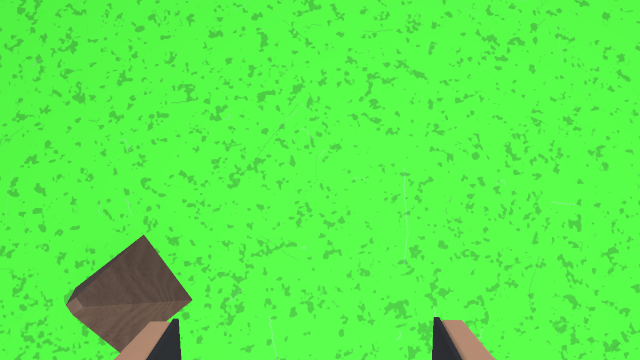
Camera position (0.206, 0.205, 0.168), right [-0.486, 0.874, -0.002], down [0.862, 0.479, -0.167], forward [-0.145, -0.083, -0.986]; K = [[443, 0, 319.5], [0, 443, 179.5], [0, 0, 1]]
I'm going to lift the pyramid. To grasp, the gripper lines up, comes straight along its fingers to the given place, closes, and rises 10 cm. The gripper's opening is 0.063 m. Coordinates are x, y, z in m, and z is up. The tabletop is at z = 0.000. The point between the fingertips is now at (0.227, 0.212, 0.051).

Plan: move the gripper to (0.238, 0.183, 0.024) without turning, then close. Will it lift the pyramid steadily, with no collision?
No.
